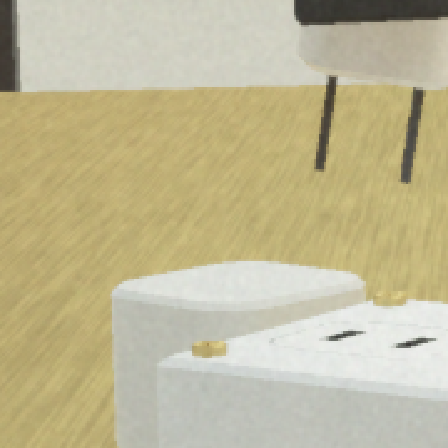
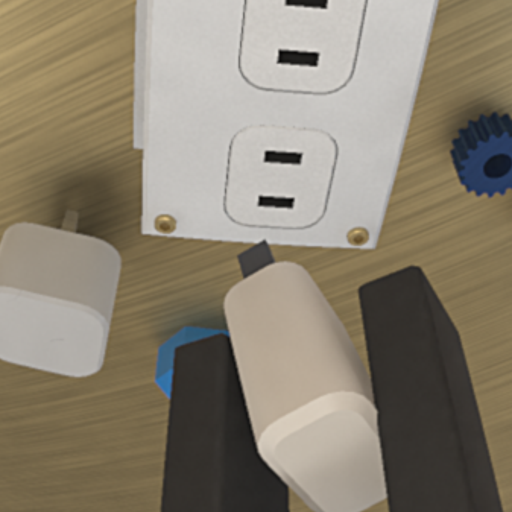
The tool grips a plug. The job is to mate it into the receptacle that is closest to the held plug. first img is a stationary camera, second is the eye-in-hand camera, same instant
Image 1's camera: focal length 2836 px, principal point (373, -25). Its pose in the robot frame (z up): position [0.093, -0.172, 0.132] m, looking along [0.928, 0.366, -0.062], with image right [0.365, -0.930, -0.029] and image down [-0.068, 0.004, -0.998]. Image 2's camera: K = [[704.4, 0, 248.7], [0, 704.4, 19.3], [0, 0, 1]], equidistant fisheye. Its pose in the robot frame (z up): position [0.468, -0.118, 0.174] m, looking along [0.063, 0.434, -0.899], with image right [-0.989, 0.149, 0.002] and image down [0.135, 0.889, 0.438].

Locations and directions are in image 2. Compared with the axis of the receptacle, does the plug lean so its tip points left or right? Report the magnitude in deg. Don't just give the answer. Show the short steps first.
Tip at (268, 272)
50 mm back along its center line: (334, 446)
If it were straight, that would be at (275, 506)
The difference has a component of 59.6 px right
At about 7.15 px/mm, that's 59.6 / 7.15 = 8.3 mm
Its back end leans asin(8.3 / 50) = 10° that way, so its tip points left
Answer: Left, 10°
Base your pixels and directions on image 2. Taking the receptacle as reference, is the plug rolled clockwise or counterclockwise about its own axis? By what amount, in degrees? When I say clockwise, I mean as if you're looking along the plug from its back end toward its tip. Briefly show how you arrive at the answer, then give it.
Across its tip, its midline runs from (254, 280) to (282, 264)
Matched to the receptacle, that would run from (252, 272) to (284, 272)
So it's rolled about 34° counterclockwise
Answer: Counterclockwise, 34°
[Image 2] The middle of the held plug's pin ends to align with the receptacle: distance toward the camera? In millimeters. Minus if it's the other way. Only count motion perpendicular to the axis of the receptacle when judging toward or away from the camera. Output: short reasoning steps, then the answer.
Image 2: tip at (268, 272), receptacle at (279, 180)
Image 1: tip at (362, 169), receptacle at (378, 339)
Let g be the gap along the axis, d the offset away from image 2's camera, and s the offset to the right in image 2
s ≈ -3.1 mm
In image 2 it looks 18.0 mm out along the axis: 0.63 g + 0.78 d + 0.01 s = 18.0
In image 1 it looks 24.8 mm out along the axis: 0.98 g + 0.09 d - 0.17 s = 24.8
Solving: g = 24.5 mm, d = 3.4 mm
Answer: 3.4
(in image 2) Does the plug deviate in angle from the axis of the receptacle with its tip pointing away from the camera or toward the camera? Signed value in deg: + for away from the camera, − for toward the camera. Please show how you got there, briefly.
If it were straight, the plug would be seen about 47° from end-on
It's seen about 32° from end-on
Its back end leans 47 - 32 = 15° toward the camera, so its tip points away from the camera
Answer: 15
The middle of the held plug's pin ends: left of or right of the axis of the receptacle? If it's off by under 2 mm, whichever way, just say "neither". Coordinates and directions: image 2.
Left
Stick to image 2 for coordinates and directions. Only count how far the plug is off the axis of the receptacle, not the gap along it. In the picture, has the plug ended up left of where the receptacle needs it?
Yes
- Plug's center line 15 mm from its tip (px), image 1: (376, 76)
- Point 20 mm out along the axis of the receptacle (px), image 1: (374, 203)
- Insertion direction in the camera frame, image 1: [0.03, 1.00, 0.06]
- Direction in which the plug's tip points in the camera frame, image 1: [-0.14, 0.93, 0.33]
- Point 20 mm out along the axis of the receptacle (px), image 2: (283, 243)
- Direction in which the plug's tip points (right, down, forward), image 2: [-0.15, -0.16, 0.97]
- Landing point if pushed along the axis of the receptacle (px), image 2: (265, 192)
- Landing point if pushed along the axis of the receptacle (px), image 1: (367, 334)
